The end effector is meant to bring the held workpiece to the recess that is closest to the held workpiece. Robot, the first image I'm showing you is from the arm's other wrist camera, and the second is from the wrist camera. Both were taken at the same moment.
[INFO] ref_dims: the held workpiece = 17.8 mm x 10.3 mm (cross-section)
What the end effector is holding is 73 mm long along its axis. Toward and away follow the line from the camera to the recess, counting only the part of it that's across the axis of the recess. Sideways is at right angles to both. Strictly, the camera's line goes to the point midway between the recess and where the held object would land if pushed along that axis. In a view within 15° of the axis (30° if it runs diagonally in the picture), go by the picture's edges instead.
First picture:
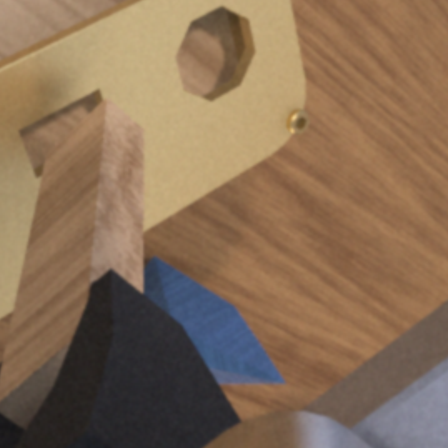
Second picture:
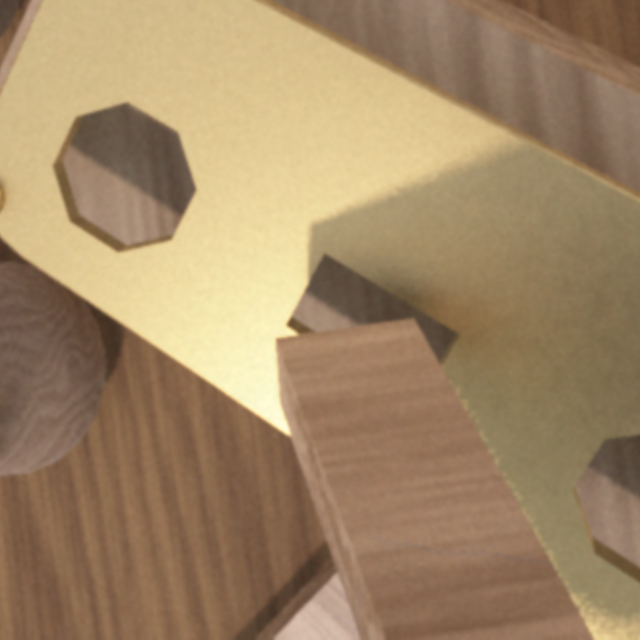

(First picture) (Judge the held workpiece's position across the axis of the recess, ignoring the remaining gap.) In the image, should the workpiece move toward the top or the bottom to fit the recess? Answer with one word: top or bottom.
bottom
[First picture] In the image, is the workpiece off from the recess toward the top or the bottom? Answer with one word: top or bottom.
top
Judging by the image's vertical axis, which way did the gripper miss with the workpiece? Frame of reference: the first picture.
Up
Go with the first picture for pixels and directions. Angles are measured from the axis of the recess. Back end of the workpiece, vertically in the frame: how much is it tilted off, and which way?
24°, down
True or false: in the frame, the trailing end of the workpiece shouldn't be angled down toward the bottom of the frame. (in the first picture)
True
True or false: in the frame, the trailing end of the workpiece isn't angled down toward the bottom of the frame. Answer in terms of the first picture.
False
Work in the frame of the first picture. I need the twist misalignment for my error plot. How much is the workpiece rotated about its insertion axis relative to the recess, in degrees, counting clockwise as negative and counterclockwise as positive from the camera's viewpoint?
30°
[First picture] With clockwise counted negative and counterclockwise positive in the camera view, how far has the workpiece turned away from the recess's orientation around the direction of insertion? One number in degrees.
+30°
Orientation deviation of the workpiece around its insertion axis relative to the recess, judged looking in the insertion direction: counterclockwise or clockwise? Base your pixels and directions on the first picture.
counterclockwise
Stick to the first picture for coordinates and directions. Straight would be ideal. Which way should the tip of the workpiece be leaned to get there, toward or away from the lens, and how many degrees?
Toward the lens, 21°
